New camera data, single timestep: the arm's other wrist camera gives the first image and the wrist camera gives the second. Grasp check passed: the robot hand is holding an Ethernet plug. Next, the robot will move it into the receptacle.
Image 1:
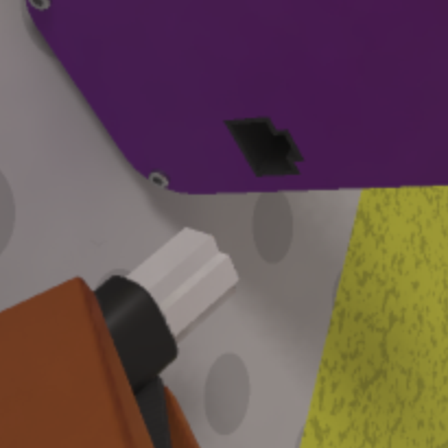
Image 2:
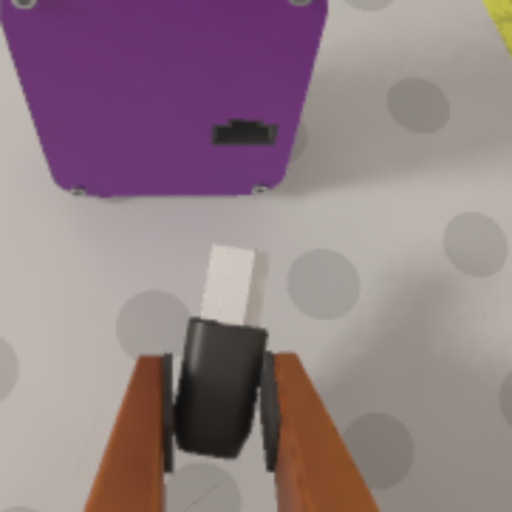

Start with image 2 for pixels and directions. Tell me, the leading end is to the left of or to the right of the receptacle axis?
Left

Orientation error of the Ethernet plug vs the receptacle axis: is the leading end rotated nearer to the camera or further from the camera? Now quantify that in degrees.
Nearer, 18 degrees

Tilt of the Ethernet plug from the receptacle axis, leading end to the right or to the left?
Right

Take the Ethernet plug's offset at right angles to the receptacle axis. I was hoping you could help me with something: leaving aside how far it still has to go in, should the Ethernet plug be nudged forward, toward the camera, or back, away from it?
back
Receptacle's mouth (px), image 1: (262, 147)
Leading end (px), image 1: (212, 258)
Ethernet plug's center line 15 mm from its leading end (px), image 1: (146, 315)
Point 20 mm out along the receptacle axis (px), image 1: (220, 231)
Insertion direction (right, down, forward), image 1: [0.44, -0.74, 0.50]
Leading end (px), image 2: (241, 249)
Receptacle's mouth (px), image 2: (243, 135)
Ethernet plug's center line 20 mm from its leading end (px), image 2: (224, 347)
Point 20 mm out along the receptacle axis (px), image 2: (247, 219)
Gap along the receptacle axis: 28 mm
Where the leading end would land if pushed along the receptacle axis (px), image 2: (236, 129)
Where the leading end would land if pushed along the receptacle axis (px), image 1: (271, 139)
